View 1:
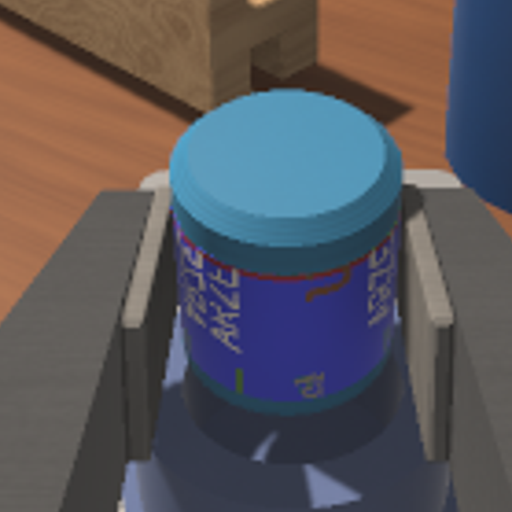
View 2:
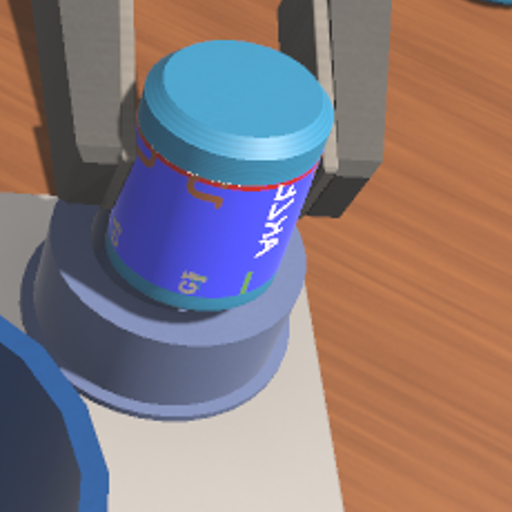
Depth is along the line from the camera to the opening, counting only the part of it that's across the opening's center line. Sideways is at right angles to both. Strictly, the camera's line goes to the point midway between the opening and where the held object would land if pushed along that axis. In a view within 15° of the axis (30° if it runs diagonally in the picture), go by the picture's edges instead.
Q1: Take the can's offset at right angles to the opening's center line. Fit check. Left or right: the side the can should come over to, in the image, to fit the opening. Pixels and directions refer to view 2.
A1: Left
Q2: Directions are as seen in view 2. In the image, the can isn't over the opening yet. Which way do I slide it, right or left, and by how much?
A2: Left, 2.2 mm
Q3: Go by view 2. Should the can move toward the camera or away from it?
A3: away
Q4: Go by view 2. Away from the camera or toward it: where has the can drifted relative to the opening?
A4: Toward it
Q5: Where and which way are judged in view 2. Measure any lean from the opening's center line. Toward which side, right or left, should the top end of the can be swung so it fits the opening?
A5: right
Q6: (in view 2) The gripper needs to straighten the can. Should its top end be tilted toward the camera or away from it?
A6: toward
